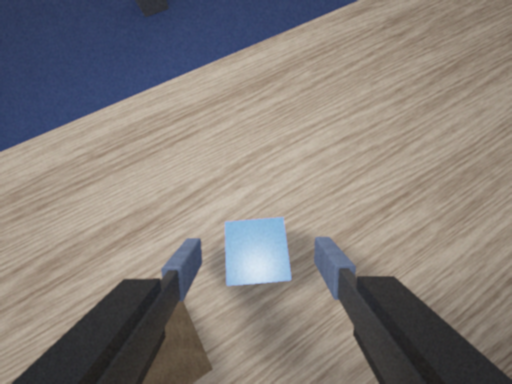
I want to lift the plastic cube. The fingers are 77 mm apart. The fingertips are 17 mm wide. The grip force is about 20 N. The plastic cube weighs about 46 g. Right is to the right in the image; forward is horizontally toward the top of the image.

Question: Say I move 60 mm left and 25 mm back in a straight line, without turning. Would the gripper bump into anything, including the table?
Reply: Yes
